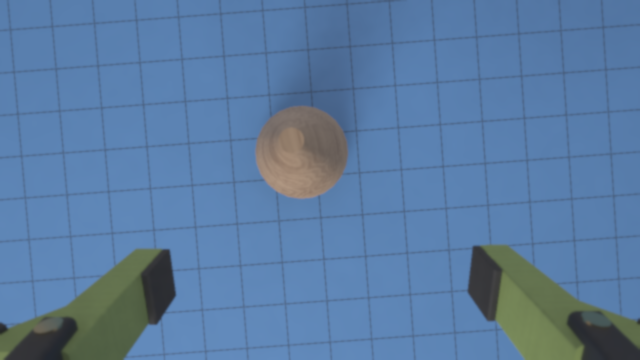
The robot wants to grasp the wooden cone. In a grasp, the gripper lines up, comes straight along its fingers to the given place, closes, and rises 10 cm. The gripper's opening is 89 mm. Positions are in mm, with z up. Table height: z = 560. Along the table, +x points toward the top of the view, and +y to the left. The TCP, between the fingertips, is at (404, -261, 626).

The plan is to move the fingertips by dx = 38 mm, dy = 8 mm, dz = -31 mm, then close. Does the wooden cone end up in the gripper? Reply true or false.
true

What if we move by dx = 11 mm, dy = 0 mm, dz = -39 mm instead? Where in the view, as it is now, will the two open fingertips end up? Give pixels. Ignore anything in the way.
(212, 218) and (430, 216)

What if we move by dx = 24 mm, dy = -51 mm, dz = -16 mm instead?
(340, 189) and (599, 186)

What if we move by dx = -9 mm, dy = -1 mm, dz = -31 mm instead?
(208, 274) and (438, 271)

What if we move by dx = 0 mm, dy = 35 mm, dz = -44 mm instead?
(133, 243) and (342, 241)

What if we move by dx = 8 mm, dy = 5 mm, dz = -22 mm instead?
(185, 235) and (431, 232)

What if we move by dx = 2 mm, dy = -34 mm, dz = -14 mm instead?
(289, 253) and (551, 250)
